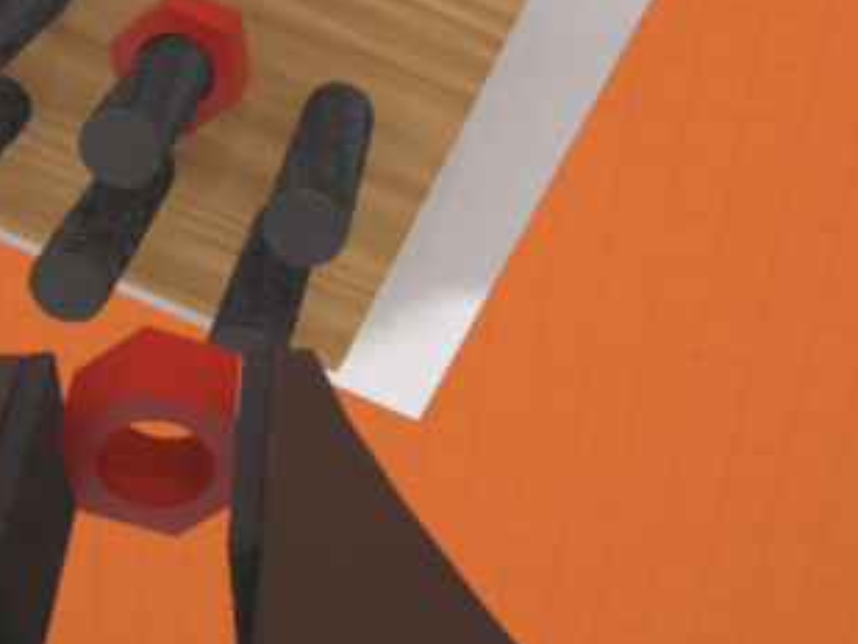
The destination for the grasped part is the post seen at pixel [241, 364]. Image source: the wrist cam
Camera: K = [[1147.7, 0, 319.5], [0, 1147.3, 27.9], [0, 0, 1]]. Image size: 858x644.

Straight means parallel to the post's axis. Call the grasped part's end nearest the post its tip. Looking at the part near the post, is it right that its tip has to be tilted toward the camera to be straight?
No

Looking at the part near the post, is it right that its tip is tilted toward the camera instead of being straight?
Yes

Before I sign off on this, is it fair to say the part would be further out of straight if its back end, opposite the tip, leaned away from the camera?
Yes

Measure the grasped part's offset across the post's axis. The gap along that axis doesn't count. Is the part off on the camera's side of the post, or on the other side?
the camera's side

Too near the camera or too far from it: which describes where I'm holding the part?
Too near the camera.

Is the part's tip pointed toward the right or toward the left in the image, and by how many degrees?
Toward the left, 9°

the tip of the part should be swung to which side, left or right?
right

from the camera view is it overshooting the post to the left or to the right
to the left
